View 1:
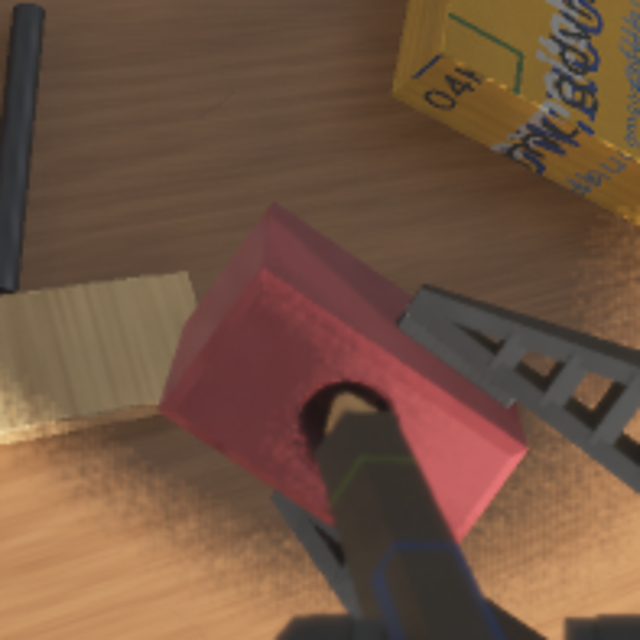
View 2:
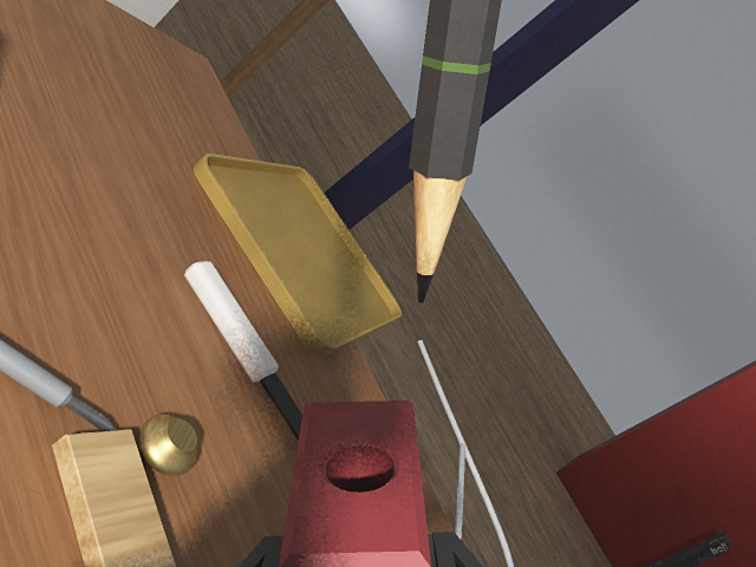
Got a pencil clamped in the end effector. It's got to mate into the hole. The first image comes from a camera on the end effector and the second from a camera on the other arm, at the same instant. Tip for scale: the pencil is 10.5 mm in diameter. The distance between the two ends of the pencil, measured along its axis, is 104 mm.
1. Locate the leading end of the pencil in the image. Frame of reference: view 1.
(340, 393)
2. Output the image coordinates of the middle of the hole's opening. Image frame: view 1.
(345, 430)
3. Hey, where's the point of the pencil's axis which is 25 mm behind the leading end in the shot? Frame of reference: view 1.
(365, 455)
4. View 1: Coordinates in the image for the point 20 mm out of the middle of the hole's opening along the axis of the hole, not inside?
(345, 486)
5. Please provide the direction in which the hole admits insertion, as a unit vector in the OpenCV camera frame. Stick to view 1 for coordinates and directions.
[-0.08, -0.11, 0.99]
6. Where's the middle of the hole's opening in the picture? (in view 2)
(360, 464)
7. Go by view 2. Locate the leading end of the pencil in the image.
(420, 301)
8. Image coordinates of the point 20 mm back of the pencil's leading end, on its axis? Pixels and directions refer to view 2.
(436, 197)
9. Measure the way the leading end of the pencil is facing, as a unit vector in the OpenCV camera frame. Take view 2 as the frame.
[-0.10, 0.89, 0.45]
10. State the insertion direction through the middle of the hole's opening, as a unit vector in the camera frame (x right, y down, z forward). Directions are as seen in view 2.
[0.02, 0.91, 0.41]
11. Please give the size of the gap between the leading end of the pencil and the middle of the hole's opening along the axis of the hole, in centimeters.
2.9
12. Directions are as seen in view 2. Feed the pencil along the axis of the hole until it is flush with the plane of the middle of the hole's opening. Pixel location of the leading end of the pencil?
(419, 432)
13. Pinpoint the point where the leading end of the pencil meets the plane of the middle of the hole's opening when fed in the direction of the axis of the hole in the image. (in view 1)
(341, 322)
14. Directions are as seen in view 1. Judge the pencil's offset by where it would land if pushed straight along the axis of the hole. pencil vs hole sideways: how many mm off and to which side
1 mm, left
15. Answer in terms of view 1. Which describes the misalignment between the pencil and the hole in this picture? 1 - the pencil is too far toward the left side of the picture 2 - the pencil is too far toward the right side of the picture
1
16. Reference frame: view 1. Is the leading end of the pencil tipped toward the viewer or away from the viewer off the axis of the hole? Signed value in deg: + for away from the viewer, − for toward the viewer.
4.1
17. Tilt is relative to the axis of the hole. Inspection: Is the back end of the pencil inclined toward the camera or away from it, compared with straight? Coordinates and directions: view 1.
The back end is inclined 4.1° toward the camera.
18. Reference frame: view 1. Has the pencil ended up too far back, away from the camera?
No
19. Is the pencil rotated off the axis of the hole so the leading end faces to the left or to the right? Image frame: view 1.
left
